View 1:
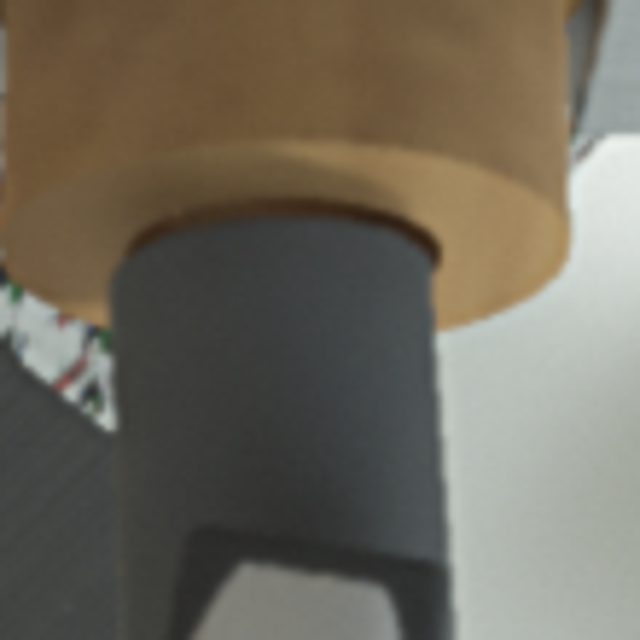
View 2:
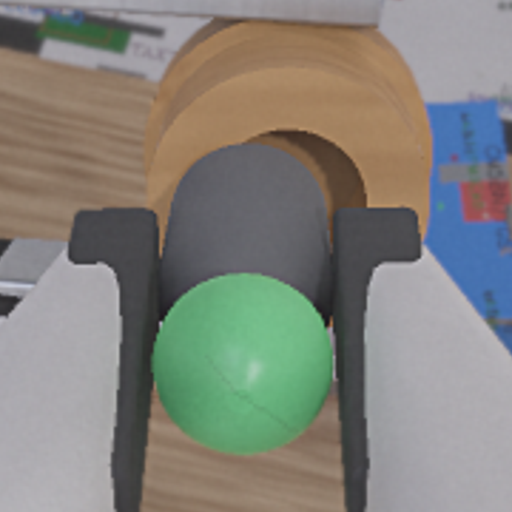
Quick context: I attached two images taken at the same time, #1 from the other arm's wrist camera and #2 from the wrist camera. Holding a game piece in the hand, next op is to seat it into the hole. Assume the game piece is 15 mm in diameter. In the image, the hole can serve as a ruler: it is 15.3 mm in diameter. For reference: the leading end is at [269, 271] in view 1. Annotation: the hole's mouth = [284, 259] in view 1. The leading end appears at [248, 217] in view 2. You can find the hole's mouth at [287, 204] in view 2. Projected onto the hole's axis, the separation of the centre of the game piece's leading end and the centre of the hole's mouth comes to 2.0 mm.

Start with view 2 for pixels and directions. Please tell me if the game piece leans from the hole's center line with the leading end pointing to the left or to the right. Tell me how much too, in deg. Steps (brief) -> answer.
Leading end at [248, 217]
30 mm back along its center line: [244, 338]
If it were straight, that would be at [239, 355]
The difference has a component of 3.8 px to the right
At about 12.95 px/mm, that's 3.8 / 12.95 = 0.3 mm
Its back end leans asin(0.3 / 30) = 1° that way, so its leading end points to the left
So: left, 1 deg

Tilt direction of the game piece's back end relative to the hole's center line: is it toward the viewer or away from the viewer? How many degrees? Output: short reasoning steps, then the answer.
If it were straight, the game piece would be seen about 21° from end-on
It's seen about 18° from end-on
Its back end leans 21 - 18 = 3° toward the viewer, so its leading end points away from the viewer
So: toward, 3 deg

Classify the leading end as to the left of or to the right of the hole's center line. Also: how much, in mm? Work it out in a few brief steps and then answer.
Leading end at [248, 217], hole at [287, 204]
Gap along the axis ≈ 2.0 mm
Pushed straight in, it lands at [248, 210]
Its miss has a component of 38.7 px to the left
Scale that way ≈ 10.37 px/mm
Offset = 38.7 / 10.37 = 3.7 mm
So: left, 3.7 mm

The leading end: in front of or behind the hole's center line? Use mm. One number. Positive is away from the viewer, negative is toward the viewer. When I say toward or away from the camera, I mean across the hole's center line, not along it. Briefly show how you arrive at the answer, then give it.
View 2: leading end at [248, 217], hole at [287, 204]
View 1: leading end at [269, 271], hole at [284, 259]
Let g be the gap along the axis, d the offset away from view 2's camera, and s the offset to the right in view 2
s ≈ -3.7 mm
In view 2 it looks 1.2 mm out along the axis: 0.35 g + 0.94 d + 0.03 s = 1.2
In view 1 it looks 0.5 mm out along the axis: 0.93 g + 0.36 s = 0.5
Solving: g = 2.0 mm, d = 0.7 mm
So: 0.7

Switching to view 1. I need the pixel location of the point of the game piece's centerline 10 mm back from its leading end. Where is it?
[280, 481]

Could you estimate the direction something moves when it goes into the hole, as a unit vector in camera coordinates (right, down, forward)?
[0.00, -0.98, 0.22]

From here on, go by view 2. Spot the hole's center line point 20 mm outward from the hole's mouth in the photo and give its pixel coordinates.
[288, 287]

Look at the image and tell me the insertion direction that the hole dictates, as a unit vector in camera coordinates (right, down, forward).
[0.02, -0.35, 0.94]

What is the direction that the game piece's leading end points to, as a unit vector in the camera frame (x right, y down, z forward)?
[0.01, -0.30, 0.95]

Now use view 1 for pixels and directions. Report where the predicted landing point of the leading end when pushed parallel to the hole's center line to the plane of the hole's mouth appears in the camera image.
[269, 230]

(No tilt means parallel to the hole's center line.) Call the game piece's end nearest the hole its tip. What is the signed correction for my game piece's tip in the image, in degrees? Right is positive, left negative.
3°

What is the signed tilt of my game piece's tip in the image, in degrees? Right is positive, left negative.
-3°
